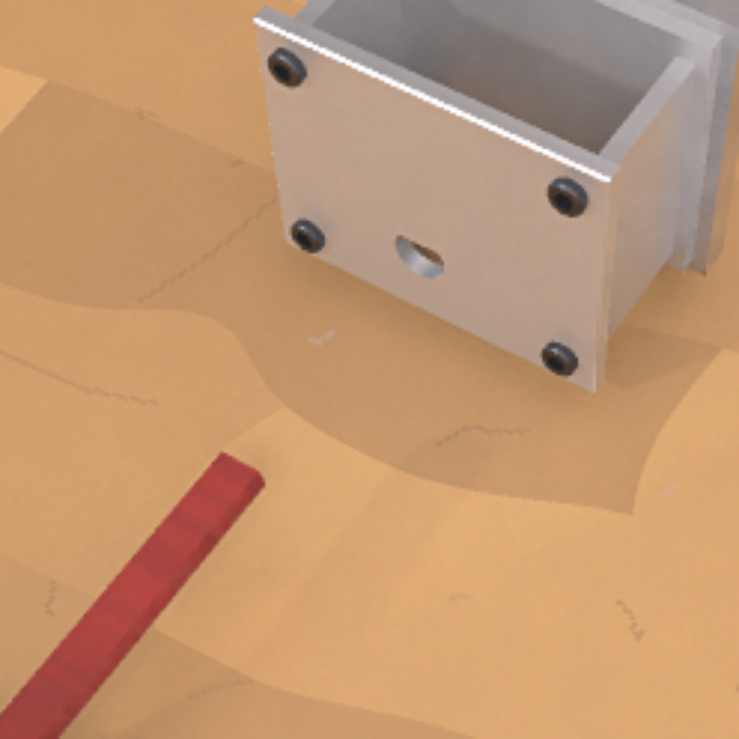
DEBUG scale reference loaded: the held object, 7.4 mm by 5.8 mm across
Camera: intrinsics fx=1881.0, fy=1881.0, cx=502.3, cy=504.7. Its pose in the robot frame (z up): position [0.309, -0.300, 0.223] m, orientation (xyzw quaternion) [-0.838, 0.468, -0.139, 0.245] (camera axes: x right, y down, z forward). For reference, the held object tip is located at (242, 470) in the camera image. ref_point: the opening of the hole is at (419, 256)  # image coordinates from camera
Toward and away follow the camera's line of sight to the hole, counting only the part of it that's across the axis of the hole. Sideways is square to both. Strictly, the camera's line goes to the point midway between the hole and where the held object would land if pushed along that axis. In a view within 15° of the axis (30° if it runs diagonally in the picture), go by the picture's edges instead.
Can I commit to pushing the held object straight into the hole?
Yes. It's lined up and straight, so slide it straight in.
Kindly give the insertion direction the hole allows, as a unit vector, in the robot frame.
[1.00, 0.00, 0.00]
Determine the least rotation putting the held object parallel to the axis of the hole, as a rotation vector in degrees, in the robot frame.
[0, 0, 0]
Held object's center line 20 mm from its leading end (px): (150, 580)
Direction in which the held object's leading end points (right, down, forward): [0.52, -0.72, 0.46]
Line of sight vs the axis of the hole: 58°
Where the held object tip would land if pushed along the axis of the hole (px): (419, 256)
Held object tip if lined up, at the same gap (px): (242, 469)
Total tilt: 0°
